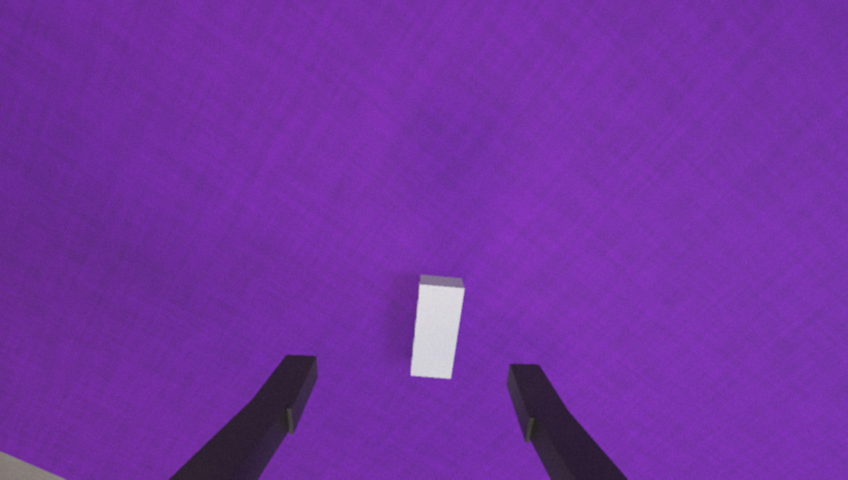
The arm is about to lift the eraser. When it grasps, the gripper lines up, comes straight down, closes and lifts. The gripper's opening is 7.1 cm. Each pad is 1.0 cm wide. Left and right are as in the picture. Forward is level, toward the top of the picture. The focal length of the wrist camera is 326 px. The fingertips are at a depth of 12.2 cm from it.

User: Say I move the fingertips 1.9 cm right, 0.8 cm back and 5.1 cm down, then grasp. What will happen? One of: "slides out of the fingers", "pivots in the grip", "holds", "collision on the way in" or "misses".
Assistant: holds
